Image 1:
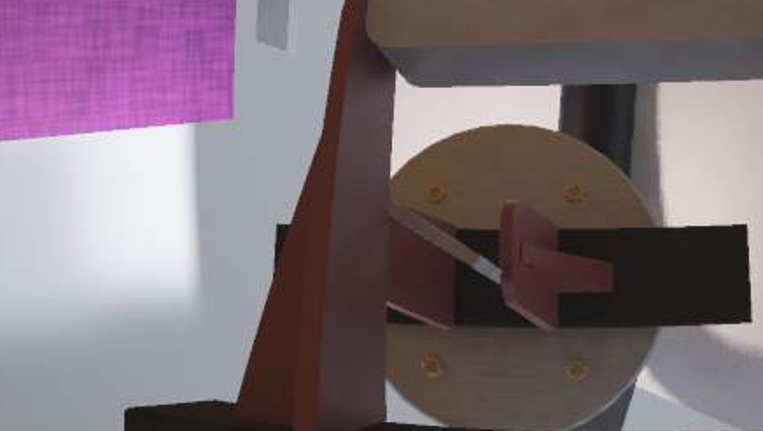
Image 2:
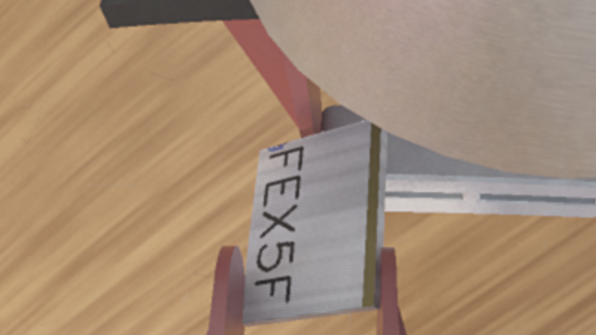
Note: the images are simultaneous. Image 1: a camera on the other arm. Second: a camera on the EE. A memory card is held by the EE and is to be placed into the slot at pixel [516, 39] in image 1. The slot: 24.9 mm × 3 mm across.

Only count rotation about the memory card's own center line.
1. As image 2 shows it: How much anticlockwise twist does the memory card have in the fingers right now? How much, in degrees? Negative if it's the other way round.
+30.5

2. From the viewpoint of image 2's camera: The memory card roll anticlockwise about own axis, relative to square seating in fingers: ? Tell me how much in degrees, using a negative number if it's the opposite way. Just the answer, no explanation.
+30.5

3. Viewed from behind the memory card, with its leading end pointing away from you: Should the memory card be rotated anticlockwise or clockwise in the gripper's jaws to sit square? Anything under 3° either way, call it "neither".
clockwise
